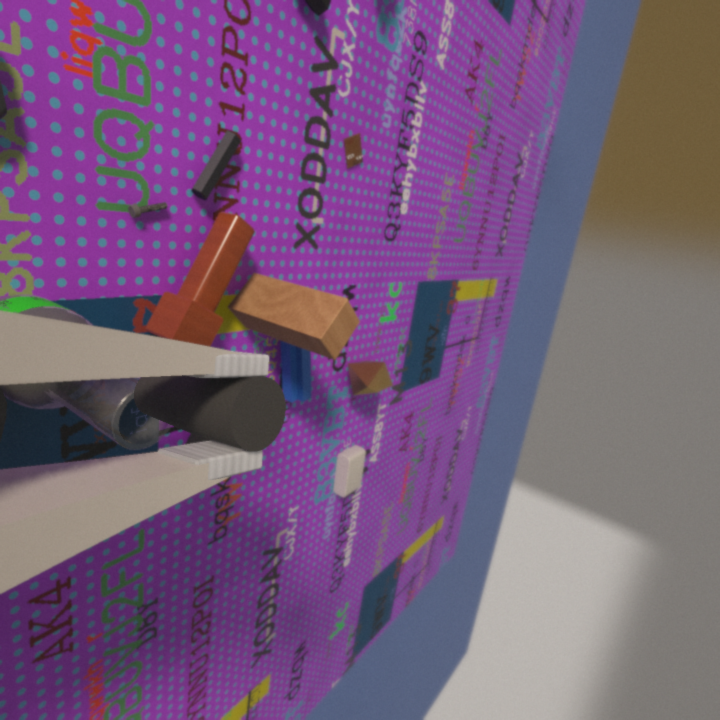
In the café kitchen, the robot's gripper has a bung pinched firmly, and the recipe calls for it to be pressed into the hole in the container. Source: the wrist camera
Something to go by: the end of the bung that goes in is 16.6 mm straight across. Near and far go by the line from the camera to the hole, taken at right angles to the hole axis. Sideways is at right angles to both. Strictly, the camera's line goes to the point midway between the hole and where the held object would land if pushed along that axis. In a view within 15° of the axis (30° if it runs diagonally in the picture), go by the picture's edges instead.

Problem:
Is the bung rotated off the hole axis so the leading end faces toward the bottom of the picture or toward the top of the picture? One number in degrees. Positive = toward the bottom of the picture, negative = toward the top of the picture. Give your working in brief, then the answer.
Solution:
Leading end at (155, 392)
30 mm back along its center line: (227, 407)
If it were straight, that would be at (224, 431)
The difference has a component of 21.8 px toward the top of the picture
At about 4.16 px/mm, that's 21.8 / 4.16 = 5.2 mm
Its back end leans asin(5.2 / 30) = 10° that way, so its leading end points toward the bottom of the picture
So: +10

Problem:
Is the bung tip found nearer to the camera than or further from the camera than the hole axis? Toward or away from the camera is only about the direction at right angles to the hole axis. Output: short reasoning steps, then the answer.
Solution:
Leading end at (155, 392), hole at (146, 418)
Gap along the axis ≈ 11.6 mm
Pushed straight in, it lands at (132, 380)
Its miss has a component of 33.1 px nearer to the camera
Scale that way ≈ 2.78 px/mm
Offset = 33.1 / 2.78 = 11.9 mm
So: nearer

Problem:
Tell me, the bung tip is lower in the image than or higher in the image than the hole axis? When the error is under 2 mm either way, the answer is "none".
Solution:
higher

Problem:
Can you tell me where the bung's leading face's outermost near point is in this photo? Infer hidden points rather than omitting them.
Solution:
(137, 382)

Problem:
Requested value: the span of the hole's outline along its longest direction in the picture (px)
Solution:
59 px

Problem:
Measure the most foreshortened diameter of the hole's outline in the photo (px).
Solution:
45 px

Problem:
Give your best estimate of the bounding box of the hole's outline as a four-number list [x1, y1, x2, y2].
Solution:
[118, 391, 171, 444]

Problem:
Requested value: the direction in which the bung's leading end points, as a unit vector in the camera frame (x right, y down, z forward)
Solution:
[-0.83, -0.08, 0.55]

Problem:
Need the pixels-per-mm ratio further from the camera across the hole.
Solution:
2.6
